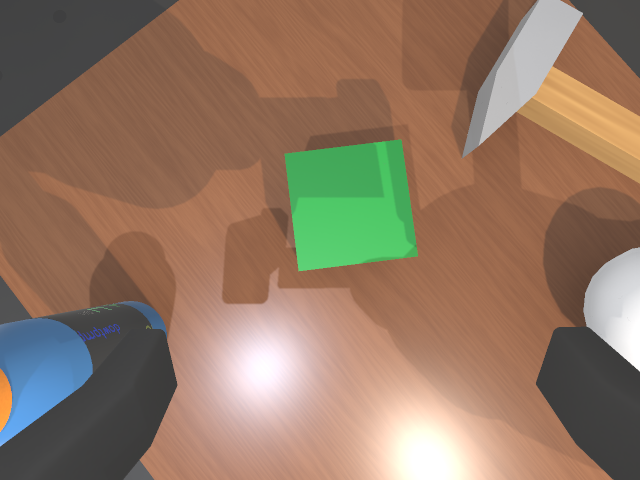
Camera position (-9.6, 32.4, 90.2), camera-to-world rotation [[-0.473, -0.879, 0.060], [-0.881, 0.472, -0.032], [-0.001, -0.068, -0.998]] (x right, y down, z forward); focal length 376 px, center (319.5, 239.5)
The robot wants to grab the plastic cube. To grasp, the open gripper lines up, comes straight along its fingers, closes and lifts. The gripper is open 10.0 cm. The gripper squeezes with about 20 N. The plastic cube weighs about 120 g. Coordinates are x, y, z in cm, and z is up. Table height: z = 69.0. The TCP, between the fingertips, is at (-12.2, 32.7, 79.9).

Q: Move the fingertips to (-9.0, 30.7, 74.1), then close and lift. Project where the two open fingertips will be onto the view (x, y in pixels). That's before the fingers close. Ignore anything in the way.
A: (232, 236) and (464, 235)

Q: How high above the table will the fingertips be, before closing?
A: 5.1 cm

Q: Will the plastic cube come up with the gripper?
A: Yes
